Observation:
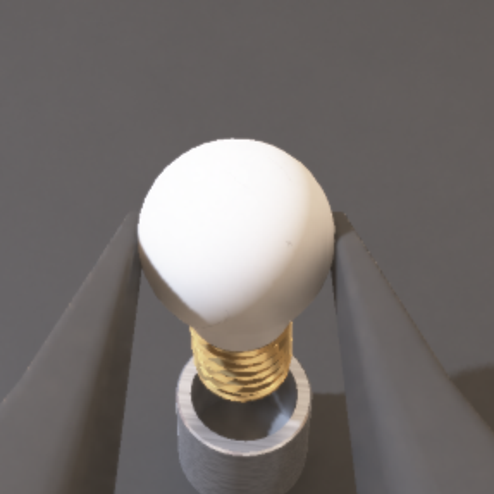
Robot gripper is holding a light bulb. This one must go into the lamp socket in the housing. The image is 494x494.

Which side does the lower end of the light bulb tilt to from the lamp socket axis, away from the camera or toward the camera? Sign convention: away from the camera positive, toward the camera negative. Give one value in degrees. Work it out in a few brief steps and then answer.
Lower end at (242, 360)
50 mm back along its center line: (233, 178)
If it were straight, that would be at (248, 174)
The difference has a component of 5.1 px toward the camera
At about 5.37 px/mm, that's 5.1 / 5.37 = 0.9 mm
Its upper end leans asin(0.9 / 50) = 1° that way, so its lower end points away from the camera
Final answer: 1
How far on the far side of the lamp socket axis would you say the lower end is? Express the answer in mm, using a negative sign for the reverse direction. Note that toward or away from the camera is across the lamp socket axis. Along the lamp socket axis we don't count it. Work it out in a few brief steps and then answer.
Lower end at (242, 360), lamp socket at (244, 392)
Gap along the axis ≈ 4.1 mm
Pushed straight in, it lands at (242, 373)
Its miss has a component of 19.3 px away from the camera
Scale that way ≈ 5.08 px/mm
Offset = 19.3 / 5.08 = 3.8 mm
Final answer: 3.8
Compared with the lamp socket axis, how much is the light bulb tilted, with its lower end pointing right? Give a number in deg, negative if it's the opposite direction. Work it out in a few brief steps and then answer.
Lower end at (242, 360)
50 mm back along its center line: (233, 178)
If it were straight, that would be at (248, 174)
The difference has a component of 15.0 px left
At about 6.96 px/mm, that's 15.0 / 6.96 = 2.2 mm
Its upper end leans asin(2.2 / 50) = 3° that way, so its lower end points right
Final answer: 3
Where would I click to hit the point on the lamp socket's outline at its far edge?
(245, 346)
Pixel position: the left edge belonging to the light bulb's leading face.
(198, 359)
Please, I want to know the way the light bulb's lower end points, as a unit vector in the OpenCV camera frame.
[0.04, 0.67, 0.74]
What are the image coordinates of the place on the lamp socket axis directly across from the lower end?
(244, 379)
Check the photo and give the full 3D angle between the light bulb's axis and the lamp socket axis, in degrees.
3°
